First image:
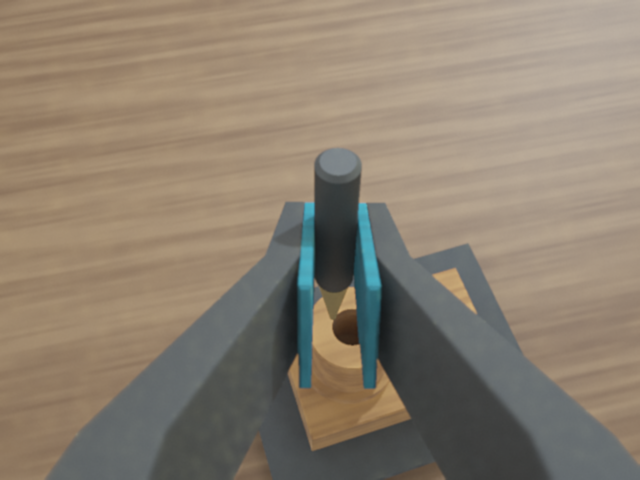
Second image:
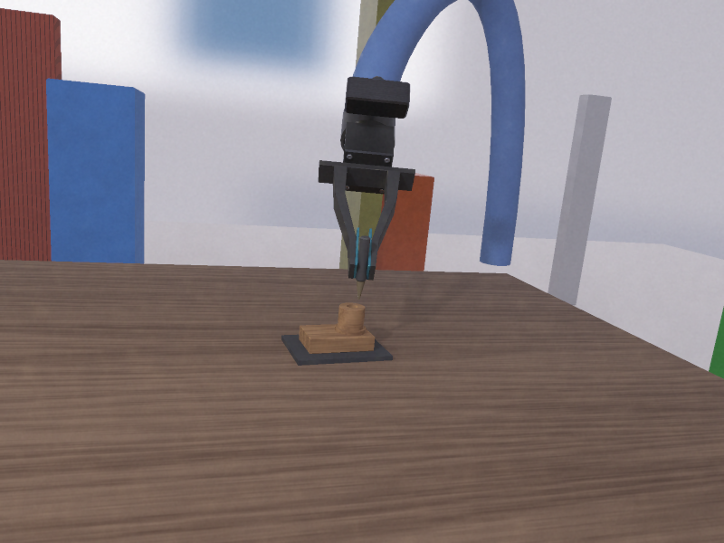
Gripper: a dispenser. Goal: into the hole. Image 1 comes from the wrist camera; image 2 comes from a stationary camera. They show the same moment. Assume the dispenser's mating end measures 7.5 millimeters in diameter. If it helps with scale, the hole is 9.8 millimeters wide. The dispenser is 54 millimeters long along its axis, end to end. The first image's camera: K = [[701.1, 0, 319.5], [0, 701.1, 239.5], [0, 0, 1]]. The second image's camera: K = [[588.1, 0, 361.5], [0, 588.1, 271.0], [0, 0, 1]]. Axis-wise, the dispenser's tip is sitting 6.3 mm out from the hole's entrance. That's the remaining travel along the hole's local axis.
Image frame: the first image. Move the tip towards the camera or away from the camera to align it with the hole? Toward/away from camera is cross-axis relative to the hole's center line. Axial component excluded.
Away
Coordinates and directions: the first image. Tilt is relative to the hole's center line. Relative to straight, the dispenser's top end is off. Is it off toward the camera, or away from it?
away
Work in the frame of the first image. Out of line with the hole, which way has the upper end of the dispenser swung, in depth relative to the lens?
Away from the lens
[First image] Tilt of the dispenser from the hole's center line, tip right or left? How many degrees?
Right, 1°
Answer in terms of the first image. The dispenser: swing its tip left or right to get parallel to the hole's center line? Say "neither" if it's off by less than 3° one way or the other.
neither
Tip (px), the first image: (332, 317)
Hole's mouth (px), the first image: (351, 327)
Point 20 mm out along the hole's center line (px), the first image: (356, 292)
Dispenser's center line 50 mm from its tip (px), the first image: (337, 177)
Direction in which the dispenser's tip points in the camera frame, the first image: [0.00, 0.59, 0.81]
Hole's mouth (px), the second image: (352, 306)
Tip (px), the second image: (358, 299)
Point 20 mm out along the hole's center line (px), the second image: (354, 283)
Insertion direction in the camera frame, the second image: [-0.09, 0.97, 0.22]
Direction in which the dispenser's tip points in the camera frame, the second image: [-0.10, 0.94, 0.33]
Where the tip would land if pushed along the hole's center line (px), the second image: (358, 306)
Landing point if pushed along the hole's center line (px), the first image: (331, 327)
